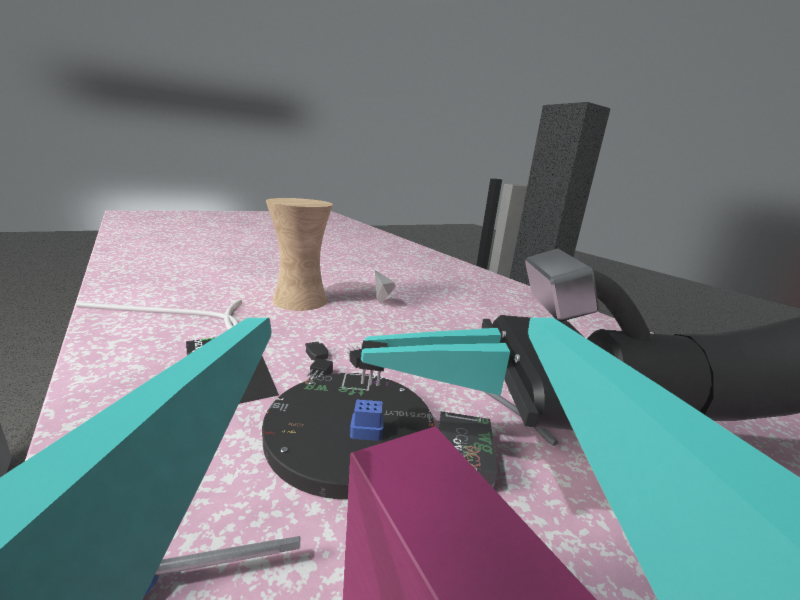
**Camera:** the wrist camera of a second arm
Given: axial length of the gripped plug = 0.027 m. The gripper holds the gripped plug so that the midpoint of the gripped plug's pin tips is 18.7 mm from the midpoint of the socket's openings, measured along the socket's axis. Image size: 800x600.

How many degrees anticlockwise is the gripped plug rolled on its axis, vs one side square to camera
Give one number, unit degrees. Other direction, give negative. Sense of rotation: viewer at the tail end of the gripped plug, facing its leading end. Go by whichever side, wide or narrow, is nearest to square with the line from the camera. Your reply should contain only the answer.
-2
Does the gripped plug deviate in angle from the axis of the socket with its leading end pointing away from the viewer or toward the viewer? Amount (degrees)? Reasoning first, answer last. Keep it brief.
Leading end at [370, 382]
20 mm back along its center line: [373, 354]
If it were straight, that would be at [372, 356]
The difference has a component of 2.1 px away from the viewer
At about 0.74 px/mm, that's 2.1 / 0.74 = 2.8 mm
Its tail end leans asin(2.8 / 20) = 8° that way, so its leading end points toward the viewer
So: 8 deg toward
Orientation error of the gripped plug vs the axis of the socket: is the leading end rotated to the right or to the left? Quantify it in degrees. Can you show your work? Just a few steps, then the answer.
Leading end at [370, 382]
20 mm back along its center line: [373, 354]
If it were straight, that would be at [372, 356]
The difference has a component of 1.3 px to the right
At about 1.53 px/mm, that's 1.3 / 1.53 = 0.8 mm
Its tail end leans asin(0.8 / 20) = 2° that way, so its leading end points to the left
So: 2 deg left
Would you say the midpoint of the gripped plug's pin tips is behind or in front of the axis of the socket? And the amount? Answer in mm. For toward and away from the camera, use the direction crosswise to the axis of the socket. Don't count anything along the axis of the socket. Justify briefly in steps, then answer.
Leading end at [370, 382], socket at [368, 406]
Gap along the axis ≈ 18.7 mm
Pushed straight in, it lands at [368, 406]
Its miss has a component of 0.1 px toward the viewer
Scale that way ≈ 0.89 px/mm
Offset = 0.1 / 0.89 = 0.1 mm
So: 0.1 mm in front
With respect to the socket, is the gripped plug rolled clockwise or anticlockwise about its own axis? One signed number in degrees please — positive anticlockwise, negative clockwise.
-1
